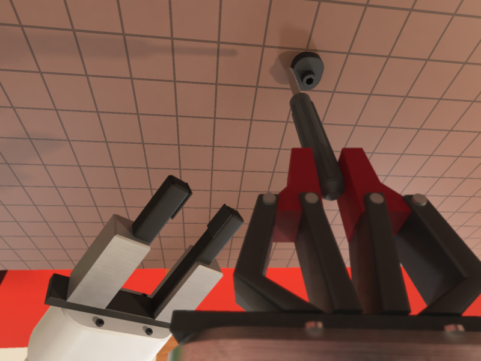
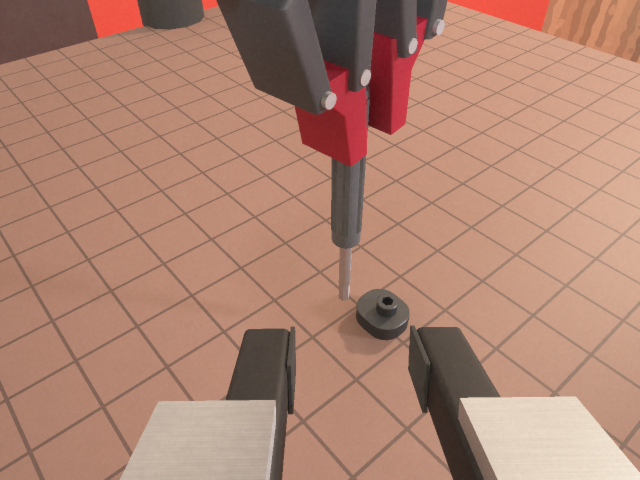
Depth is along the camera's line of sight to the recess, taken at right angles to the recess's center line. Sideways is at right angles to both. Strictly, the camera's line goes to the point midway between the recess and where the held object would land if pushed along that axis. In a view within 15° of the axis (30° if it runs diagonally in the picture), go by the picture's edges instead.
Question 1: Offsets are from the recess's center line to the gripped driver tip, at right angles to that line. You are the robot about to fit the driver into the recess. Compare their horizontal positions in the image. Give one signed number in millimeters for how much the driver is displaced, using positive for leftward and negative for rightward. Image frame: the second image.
+20.7 mm

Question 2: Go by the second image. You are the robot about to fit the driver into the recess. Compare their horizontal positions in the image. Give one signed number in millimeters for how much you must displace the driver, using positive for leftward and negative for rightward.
-20.7 mm

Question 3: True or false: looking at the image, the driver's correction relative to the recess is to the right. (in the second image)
True

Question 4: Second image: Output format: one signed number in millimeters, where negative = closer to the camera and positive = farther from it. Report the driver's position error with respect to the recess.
-6.9

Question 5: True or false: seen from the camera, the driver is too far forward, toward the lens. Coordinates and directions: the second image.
True
